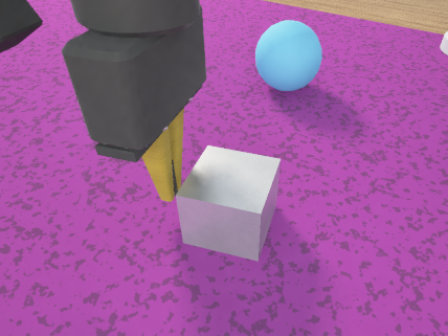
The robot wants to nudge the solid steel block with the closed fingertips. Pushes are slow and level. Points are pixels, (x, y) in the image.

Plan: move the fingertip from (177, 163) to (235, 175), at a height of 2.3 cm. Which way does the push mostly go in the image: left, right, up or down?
right

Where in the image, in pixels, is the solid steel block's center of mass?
(232, 200)

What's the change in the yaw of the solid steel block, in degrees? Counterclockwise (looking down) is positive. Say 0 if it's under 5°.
-27
